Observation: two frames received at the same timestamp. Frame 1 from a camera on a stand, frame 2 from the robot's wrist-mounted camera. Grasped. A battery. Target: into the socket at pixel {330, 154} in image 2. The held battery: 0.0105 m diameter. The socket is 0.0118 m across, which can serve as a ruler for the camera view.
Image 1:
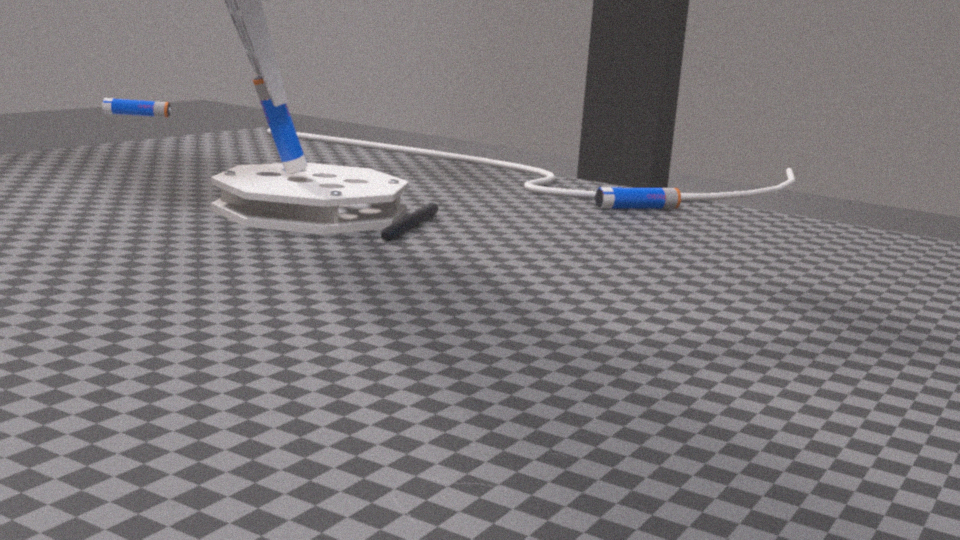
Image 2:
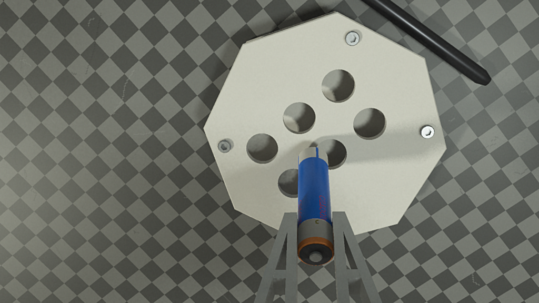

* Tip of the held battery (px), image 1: (297, 169)
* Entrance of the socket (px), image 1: (300, 179)
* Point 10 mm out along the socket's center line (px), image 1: (300, 157)
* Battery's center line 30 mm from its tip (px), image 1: (274, 106)
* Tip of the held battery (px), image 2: (312, 157)
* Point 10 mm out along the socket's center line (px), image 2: (332, 163)
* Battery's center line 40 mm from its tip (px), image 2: (315, 244)
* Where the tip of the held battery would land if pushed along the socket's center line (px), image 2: (312, 155)
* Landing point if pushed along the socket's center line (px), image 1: (296, 177)
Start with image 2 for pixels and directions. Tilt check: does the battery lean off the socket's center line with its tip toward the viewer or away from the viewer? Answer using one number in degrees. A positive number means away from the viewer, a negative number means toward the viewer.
-20.8
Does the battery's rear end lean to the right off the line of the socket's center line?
No
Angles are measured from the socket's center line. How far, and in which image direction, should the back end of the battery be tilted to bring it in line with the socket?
2.3° to the right
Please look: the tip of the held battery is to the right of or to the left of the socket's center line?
Left
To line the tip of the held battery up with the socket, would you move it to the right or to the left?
Right
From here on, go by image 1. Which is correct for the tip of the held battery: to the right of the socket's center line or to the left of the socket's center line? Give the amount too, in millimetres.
Left, 1.4 mm
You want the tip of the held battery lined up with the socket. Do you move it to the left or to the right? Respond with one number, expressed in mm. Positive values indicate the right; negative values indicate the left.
+1.4
